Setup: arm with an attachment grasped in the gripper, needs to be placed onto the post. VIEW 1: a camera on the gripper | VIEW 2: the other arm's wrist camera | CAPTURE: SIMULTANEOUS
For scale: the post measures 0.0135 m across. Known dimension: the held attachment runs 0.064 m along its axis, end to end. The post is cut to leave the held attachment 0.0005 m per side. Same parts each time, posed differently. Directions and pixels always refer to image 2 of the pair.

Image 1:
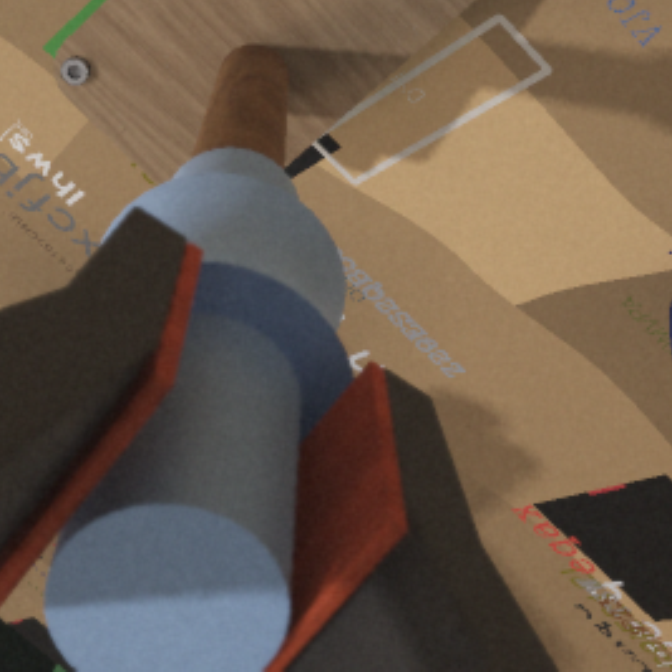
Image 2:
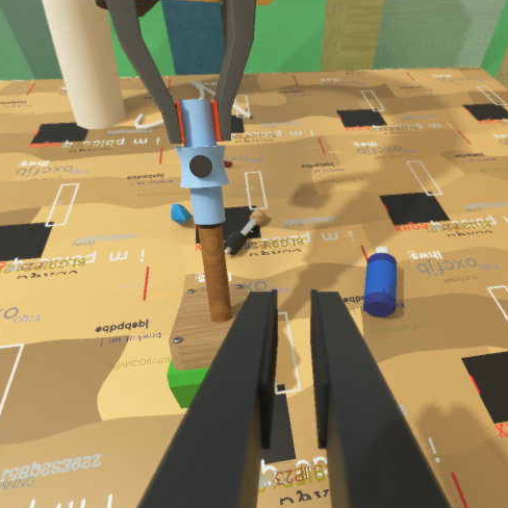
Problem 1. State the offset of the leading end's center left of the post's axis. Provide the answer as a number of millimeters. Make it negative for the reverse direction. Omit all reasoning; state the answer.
0
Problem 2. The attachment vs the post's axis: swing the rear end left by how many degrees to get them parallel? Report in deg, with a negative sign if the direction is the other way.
0
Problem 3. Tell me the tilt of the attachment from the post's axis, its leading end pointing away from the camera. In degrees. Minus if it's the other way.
0
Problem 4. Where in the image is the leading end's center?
[209, 221]
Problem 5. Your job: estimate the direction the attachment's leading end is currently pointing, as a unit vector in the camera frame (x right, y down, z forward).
[0.04, 0.93, 0.36]

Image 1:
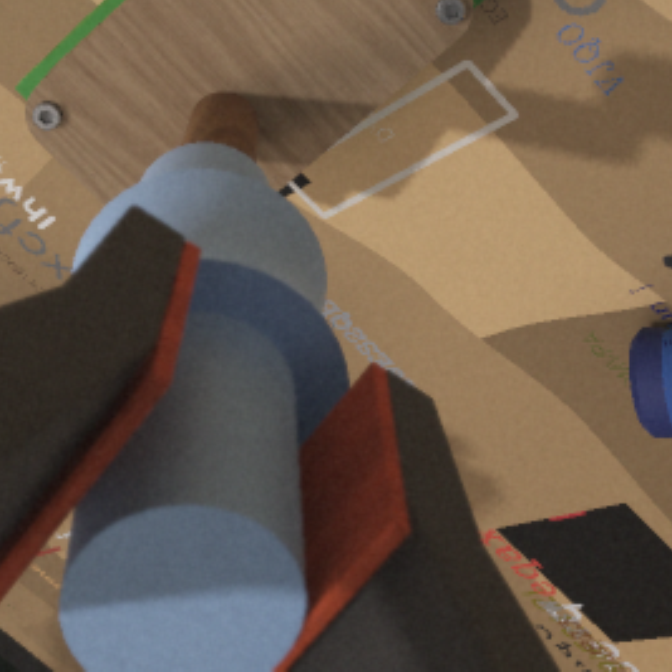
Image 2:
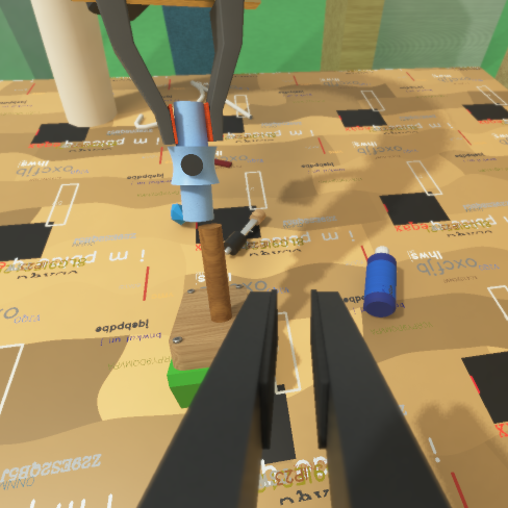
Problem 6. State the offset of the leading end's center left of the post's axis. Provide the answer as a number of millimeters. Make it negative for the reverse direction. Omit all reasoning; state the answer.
6
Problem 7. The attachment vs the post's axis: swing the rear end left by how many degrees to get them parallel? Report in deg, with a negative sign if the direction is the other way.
3
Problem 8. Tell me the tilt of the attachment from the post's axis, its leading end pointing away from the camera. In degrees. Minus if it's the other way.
-2
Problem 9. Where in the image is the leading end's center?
[198, 219]
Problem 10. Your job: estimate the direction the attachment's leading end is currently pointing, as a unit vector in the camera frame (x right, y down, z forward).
[0.00, 0.95, 0.32]

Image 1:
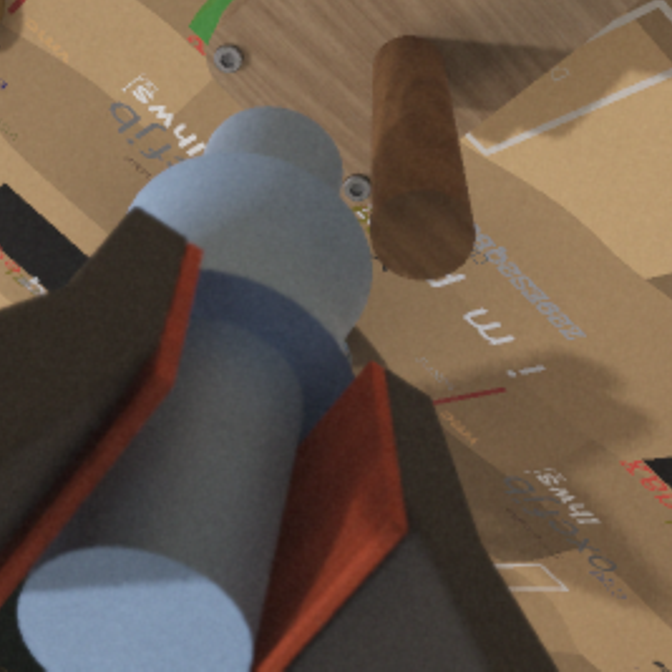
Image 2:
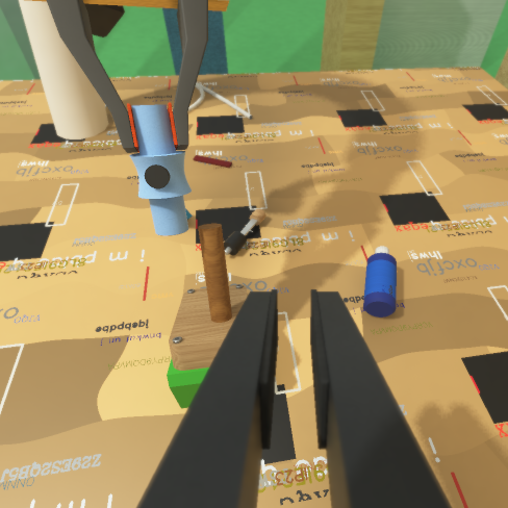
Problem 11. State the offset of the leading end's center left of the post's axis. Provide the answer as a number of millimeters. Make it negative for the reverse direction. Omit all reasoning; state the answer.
21
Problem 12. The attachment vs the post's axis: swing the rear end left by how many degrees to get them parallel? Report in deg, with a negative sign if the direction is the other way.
-1
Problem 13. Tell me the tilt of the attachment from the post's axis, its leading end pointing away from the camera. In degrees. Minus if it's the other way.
3
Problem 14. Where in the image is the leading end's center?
[172, 230]
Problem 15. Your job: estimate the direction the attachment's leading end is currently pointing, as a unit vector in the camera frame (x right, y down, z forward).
[0.04, 0.91, 0.41]

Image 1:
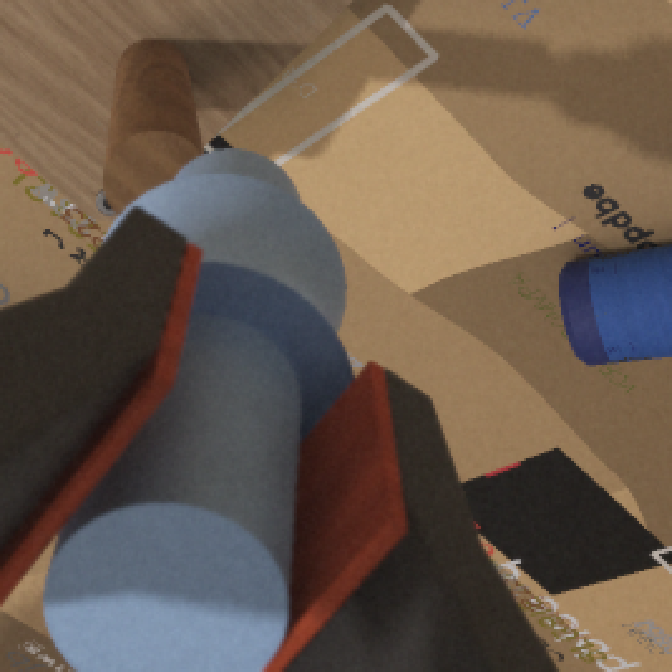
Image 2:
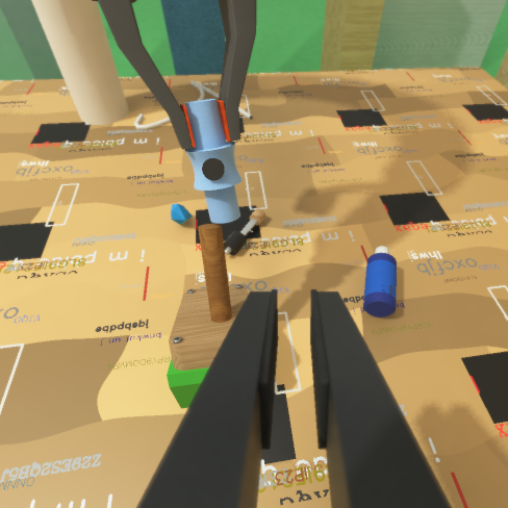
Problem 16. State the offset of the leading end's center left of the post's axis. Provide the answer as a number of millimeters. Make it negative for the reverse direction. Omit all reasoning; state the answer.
-10
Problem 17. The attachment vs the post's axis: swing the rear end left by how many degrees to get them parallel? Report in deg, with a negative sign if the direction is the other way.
-5
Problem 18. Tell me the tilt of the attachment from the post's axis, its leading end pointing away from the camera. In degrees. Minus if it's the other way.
7
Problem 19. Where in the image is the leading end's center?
[225, 218]
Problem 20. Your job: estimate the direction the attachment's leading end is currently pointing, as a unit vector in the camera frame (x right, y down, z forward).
[0.11, 0.87, 0.49]
